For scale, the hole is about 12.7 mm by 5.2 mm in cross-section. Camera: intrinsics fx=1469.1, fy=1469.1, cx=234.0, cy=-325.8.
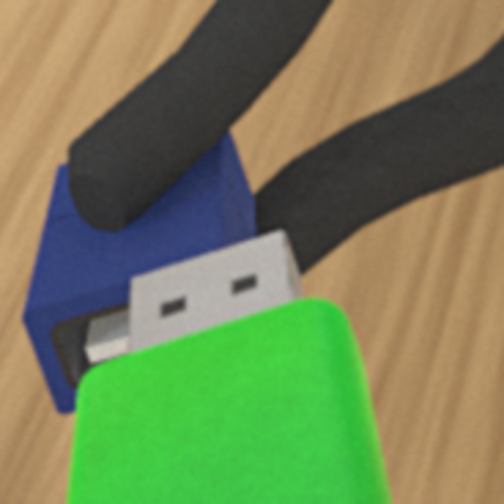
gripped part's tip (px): (216, 279)
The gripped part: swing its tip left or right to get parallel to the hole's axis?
right
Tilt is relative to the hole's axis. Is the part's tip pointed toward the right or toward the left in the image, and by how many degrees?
Toward the left, 2°
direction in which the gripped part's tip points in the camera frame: [-0.04, -0.14, 0.99]
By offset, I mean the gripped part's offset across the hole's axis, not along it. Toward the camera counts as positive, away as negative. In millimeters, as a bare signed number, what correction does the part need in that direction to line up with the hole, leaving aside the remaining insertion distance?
-10.9
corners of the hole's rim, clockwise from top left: (56, 330), (204, 287), (223, 342), (76, 384)
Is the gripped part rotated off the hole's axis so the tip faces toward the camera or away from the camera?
away
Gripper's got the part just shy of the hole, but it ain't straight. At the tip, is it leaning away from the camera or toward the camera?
Away
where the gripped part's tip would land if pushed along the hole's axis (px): (217, 218)
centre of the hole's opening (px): (140, 336)
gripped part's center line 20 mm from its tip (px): (225, 459)
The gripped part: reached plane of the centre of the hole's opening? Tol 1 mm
no
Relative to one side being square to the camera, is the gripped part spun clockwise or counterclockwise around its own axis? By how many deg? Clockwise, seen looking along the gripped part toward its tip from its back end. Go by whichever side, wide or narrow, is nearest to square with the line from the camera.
counterclockwise, 15°
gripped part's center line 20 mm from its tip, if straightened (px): (211, 469)
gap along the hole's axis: 8.4 mm
